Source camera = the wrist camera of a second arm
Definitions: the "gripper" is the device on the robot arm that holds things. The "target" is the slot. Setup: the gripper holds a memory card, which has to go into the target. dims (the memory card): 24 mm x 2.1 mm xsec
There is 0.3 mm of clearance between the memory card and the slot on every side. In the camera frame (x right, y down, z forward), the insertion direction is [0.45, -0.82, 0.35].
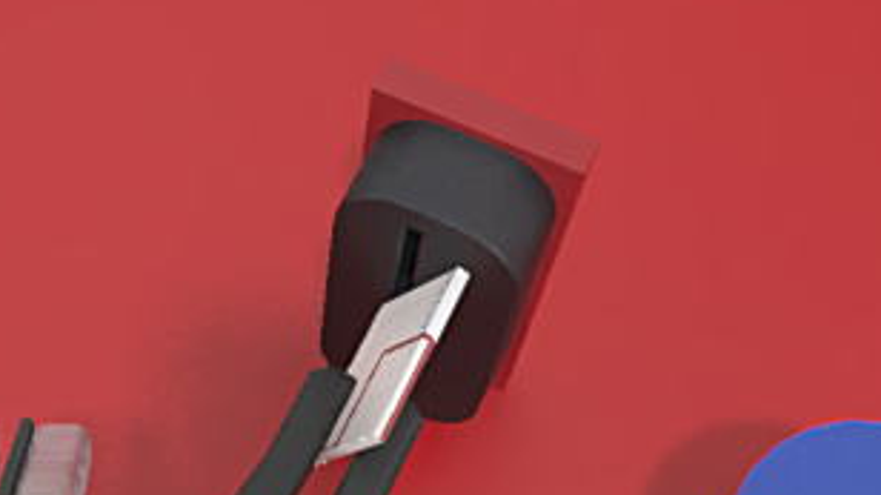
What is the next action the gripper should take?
Roll the memory card 27.1° counterclockwise, as seen from its rear end. Shift the memory card 4.2 mm left and 2.4 mm closer to the camera. Then slide it straight in.

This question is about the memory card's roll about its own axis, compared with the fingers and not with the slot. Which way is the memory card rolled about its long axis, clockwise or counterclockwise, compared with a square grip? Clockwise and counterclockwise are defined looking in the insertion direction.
clockwise
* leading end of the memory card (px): (424, 290)
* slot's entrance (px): (405, 271)
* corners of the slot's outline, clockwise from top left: (405, 227), (421, 234), (404, 310), (390, 304)
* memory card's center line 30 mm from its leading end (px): (346, 441)
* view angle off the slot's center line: 60.5°

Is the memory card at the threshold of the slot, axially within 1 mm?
yes
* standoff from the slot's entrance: 0.2 mm
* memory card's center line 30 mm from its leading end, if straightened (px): (346, 441)
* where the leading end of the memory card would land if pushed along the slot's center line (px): (424, 289)
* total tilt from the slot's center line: 0.0°
